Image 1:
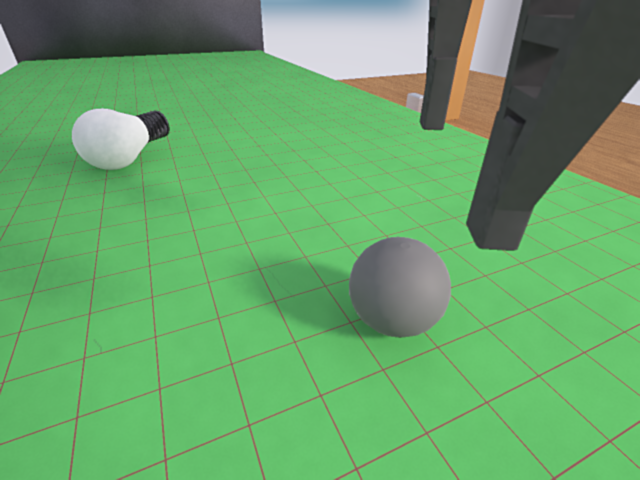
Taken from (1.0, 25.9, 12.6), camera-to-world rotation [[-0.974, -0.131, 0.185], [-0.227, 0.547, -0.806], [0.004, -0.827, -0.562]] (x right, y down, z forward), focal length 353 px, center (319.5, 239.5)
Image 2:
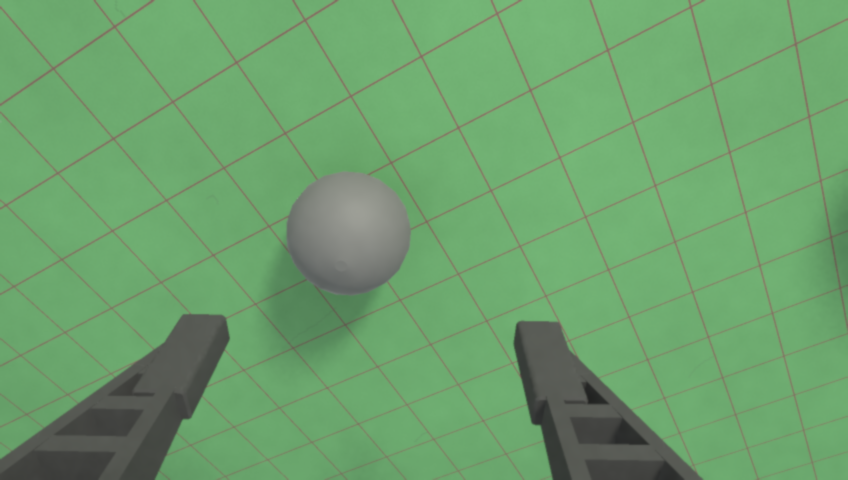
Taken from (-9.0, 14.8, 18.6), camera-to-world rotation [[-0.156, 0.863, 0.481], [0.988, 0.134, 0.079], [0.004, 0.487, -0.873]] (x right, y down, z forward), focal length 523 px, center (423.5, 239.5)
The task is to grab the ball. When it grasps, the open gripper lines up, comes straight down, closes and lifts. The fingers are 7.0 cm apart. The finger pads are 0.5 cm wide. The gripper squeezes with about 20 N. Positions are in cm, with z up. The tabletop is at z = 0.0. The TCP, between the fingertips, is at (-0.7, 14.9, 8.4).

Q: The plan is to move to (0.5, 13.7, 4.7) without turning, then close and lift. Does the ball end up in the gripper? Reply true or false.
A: false

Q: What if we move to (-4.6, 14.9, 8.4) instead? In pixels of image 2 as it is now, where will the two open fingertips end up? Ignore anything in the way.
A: (224, 178) and (559, 186)

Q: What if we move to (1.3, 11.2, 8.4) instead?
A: (84, 371) and (356, 376)

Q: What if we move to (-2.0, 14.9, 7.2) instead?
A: (243, 254) and (519, 261)

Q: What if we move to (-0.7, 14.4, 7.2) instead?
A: (226, 296) and (491, 301)

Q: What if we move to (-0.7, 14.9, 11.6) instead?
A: (177, 434) and (543, 440)

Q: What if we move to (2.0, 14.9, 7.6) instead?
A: (243, 382) and (490, 386)

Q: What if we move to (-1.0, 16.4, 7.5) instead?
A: (299, 301) and (568, 306)

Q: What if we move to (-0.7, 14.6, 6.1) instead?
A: (247, 275) and (494, 280)
